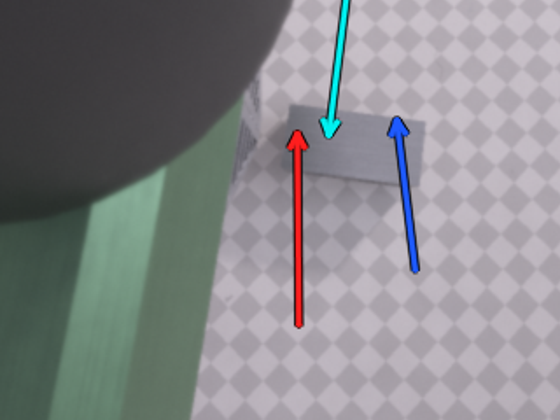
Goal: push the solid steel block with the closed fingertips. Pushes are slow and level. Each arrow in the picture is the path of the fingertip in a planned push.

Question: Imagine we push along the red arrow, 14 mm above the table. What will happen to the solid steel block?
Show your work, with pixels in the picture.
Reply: The push goes from (298, 324) to (297, 133).
In the picture, it goes mostly up.
The center of mass is at (351, 147).
The push's line passes left of the center of mass.
Pushing up, left of the center of mass, turns it clockwise.
Answer: It slides, and turns clockwise by about 40° (seen from above).
